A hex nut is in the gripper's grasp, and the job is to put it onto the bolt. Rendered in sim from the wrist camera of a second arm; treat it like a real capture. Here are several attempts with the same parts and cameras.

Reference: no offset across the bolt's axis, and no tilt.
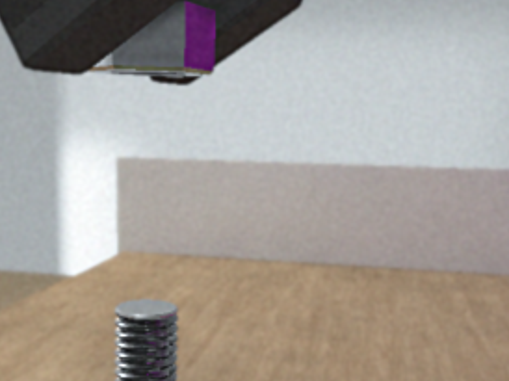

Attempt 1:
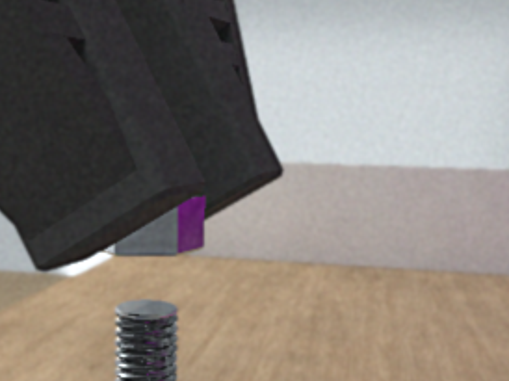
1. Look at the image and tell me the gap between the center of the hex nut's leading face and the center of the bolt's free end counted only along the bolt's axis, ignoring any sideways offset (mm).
4.5

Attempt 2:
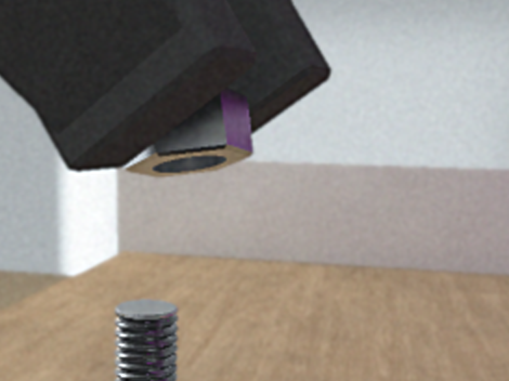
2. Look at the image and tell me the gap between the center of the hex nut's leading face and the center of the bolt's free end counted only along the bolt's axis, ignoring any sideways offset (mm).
13.0

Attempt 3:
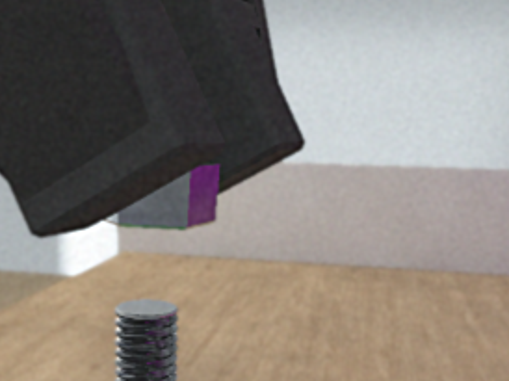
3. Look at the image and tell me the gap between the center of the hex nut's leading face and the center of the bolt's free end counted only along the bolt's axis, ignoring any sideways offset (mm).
8.1

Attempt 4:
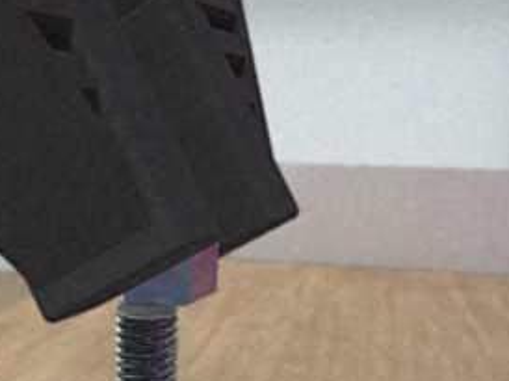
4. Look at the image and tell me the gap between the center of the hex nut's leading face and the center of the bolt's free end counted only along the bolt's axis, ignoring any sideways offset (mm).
1.1

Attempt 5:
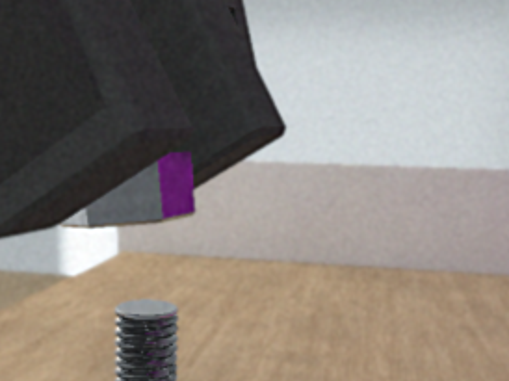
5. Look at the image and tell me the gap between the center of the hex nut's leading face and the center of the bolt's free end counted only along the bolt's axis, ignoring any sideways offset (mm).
8.6

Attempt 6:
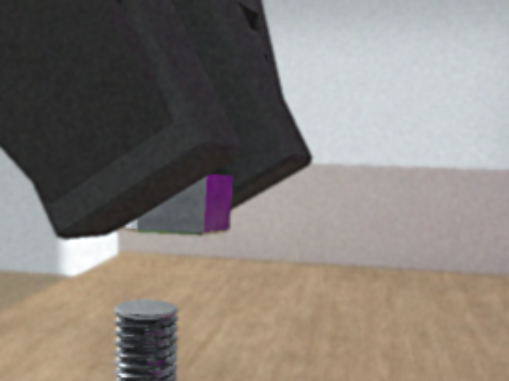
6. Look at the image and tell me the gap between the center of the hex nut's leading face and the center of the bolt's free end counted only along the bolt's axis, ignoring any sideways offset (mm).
7.0

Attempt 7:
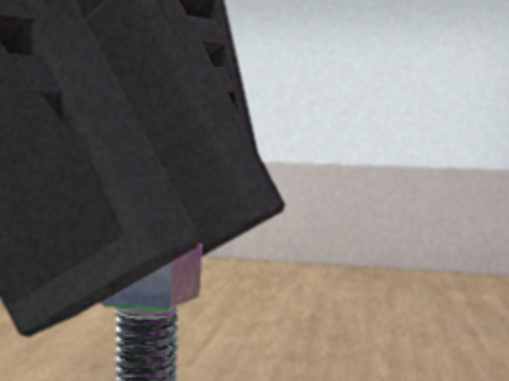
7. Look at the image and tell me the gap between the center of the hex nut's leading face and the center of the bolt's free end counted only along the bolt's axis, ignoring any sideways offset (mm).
1.3
